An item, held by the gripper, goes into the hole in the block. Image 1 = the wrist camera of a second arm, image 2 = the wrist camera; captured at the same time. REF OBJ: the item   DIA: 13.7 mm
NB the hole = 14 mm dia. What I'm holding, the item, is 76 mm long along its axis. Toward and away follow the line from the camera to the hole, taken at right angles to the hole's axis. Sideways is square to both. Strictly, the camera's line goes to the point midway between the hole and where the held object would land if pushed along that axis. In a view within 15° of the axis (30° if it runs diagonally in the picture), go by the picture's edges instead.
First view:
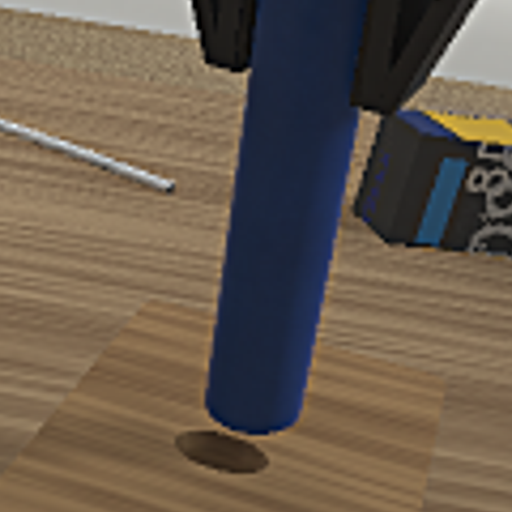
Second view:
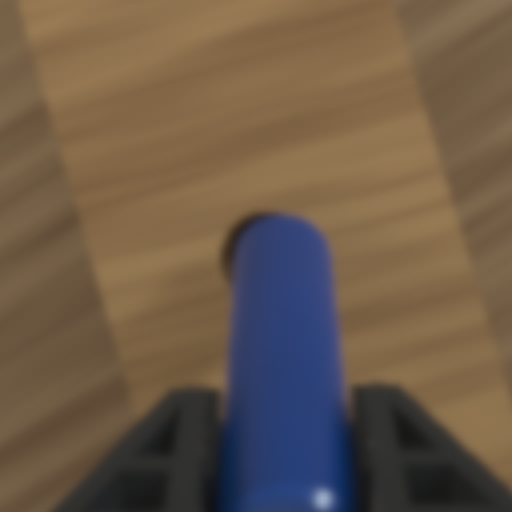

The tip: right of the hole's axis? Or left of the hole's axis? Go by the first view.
Right
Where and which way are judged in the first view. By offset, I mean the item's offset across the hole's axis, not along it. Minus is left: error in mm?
2.5 mm
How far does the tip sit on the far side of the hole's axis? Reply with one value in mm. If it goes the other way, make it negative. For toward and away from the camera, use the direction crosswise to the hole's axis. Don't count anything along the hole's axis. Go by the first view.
-0.7
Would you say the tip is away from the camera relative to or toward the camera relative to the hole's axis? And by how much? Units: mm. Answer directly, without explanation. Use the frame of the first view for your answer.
Toward, 0.7 mm
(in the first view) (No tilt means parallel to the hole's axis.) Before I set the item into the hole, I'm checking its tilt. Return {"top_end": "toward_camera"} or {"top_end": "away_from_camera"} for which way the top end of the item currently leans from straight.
{"top_end": "toward_camera"}
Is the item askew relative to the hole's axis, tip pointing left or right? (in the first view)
Right
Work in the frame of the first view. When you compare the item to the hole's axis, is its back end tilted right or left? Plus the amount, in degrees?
Left, 5.6°
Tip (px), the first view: (252, 408)
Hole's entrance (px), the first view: (221, 451)
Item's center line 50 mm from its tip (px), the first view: (303, 98)
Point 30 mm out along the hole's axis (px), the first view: (277, 261)
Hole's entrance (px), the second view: (266, 257)
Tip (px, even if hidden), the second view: (283, 257)
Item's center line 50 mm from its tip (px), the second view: (285, 420)
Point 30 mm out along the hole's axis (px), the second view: (260, 262)
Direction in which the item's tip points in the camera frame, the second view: [-0.03, -0.30, 0.95]
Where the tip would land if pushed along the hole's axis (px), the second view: (283, 256)
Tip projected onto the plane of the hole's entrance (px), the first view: (237, 457)
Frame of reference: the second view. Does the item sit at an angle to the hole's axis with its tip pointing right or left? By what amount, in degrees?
Left, 1.2°
